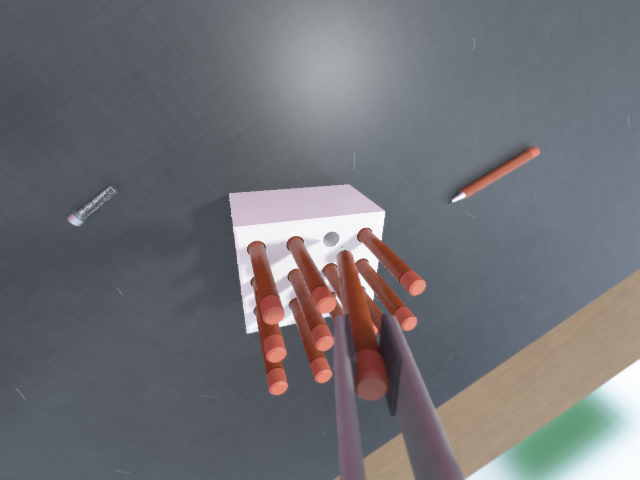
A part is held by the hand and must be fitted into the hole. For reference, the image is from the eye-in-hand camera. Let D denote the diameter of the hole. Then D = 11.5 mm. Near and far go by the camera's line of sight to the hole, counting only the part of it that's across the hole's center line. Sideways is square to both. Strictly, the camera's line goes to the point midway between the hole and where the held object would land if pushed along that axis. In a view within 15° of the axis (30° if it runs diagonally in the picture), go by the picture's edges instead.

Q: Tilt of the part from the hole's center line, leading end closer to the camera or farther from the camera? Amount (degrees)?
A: farther, 17.5°
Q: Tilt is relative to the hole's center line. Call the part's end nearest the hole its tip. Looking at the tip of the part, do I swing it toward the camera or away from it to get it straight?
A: Toward
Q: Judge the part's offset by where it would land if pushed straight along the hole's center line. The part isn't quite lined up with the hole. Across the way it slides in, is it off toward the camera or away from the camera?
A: toward
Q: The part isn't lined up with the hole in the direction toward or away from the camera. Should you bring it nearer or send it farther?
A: Farther
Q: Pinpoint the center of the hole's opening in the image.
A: (331, 239)
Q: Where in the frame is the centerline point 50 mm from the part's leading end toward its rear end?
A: (351, 288)
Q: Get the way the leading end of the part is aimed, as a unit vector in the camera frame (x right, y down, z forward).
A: [0.00, -0.33, 0.94]
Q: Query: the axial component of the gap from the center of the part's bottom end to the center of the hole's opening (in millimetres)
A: 18.3 mm
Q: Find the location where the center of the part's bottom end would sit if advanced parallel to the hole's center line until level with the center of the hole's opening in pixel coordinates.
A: (331, 233)
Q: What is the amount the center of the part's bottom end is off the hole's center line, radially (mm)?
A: 4.1 mm
